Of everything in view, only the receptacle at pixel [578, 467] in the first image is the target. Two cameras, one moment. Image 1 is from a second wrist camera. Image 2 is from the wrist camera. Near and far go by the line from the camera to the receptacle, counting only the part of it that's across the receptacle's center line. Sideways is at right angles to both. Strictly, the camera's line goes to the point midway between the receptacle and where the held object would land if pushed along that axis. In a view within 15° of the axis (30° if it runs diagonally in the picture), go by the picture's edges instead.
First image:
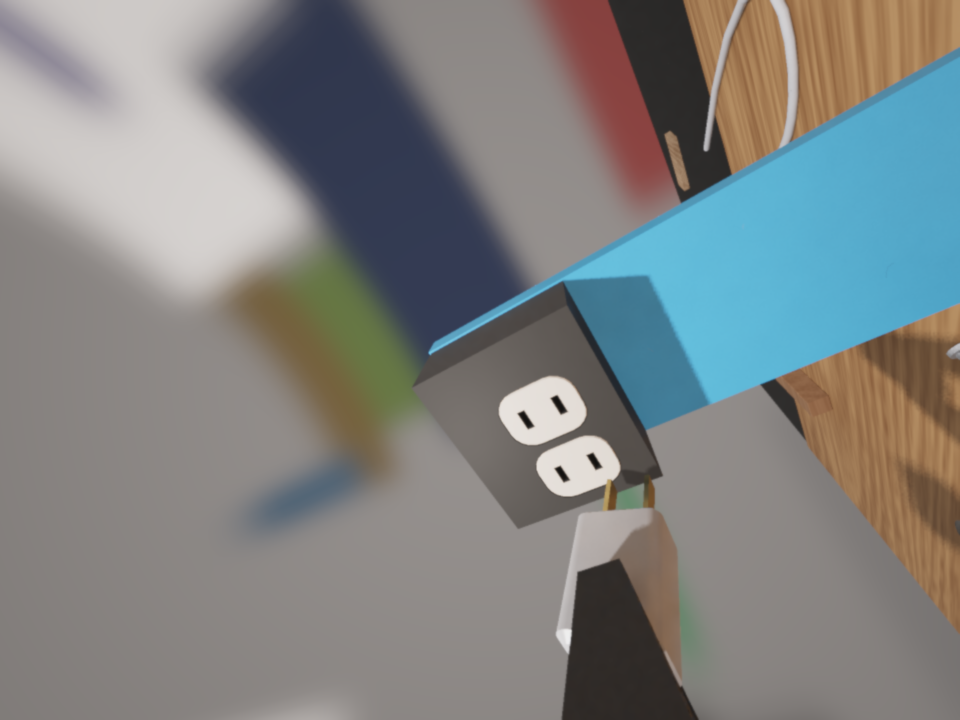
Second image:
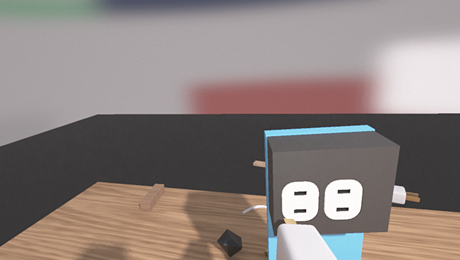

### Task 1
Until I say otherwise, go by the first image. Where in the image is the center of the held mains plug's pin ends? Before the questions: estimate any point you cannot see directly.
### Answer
x=630, y=482

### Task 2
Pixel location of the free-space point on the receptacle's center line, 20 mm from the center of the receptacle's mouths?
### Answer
x=583, y=509

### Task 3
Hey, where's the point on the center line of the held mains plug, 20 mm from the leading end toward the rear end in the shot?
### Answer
x=626, y=531

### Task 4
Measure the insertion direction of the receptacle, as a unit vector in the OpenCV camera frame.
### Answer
[0.11, -0.43, 0.90]

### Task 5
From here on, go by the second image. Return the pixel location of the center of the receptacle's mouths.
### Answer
x=300, y=202

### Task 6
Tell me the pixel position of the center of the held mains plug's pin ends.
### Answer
x=288, y=229

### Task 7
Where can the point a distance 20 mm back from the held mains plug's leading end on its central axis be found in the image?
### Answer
x=295, y=246

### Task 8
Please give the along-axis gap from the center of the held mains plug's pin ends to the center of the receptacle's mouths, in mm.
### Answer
6.4

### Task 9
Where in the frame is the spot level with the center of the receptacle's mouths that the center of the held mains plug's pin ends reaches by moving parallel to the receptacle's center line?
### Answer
x=286, y=222

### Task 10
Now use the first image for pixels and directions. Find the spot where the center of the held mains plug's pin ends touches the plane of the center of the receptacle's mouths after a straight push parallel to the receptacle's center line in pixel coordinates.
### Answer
x=627, y=470

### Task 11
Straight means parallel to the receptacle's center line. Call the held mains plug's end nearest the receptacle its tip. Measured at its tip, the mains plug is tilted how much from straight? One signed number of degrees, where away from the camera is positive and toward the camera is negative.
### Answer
-3°

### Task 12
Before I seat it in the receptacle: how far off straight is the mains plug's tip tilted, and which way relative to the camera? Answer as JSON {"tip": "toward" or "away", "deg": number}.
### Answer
{"tip": "toward", "deg": 3}

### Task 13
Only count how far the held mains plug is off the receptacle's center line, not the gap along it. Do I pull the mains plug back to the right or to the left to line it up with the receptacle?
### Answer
left

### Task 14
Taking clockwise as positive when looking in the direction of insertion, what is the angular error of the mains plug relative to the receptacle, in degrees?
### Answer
6°

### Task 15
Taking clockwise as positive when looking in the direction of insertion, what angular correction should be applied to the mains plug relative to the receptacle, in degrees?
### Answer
-6°

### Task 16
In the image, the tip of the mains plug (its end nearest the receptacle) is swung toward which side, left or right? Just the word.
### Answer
right
